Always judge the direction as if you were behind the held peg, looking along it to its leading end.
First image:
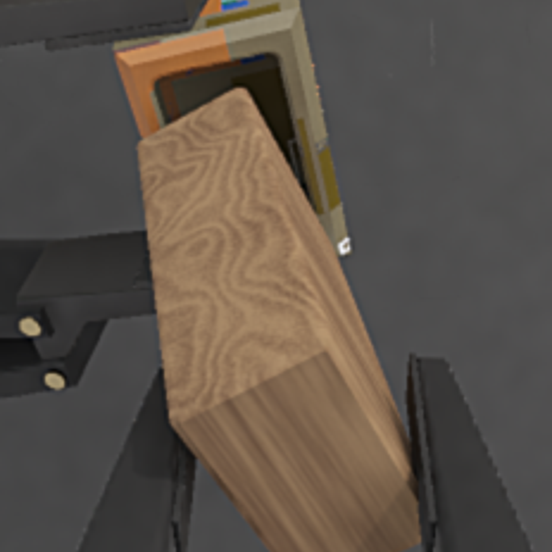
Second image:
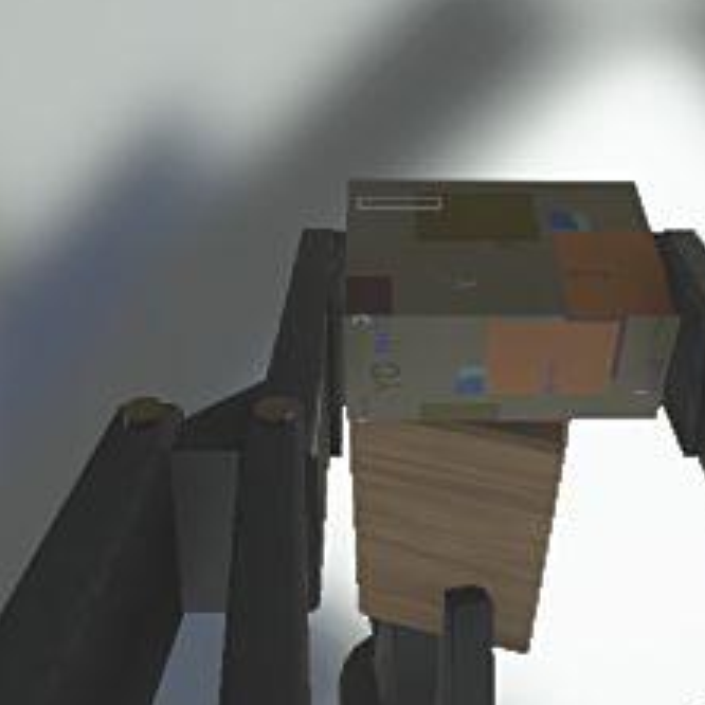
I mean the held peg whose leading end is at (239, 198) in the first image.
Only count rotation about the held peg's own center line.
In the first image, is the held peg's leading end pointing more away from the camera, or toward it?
away
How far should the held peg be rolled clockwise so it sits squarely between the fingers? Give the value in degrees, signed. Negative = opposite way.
+26
